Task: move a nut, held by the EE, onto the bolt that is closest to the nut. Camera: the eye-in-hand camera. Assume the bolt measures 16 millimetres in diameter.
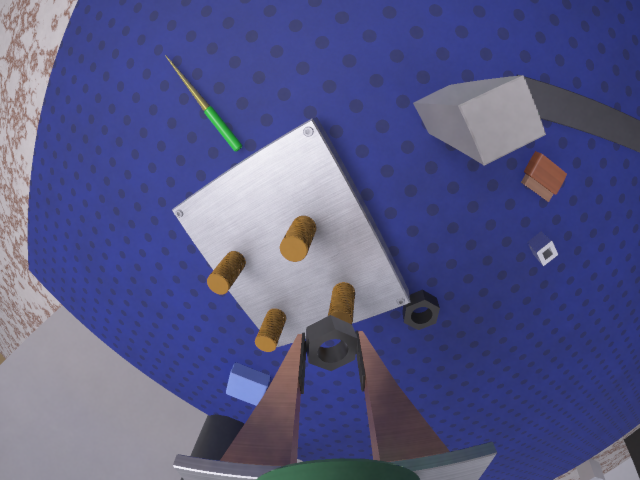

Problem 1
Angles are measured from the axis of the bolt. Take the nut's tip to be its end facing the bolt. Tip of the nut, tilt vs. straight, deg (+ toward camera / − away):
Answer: -8°

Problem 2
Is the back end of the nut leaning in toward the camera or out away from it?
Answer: toward

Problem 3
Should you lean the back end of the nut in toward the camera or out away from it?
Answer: away

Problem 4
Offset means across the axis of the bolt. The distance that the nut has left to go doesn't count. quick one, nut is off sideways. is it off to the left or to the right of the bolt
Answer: to the left

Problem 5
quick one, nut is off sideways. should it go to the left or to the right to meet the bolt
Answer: to the right

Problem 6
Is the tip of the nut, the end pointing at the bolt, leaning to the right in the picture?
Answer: No
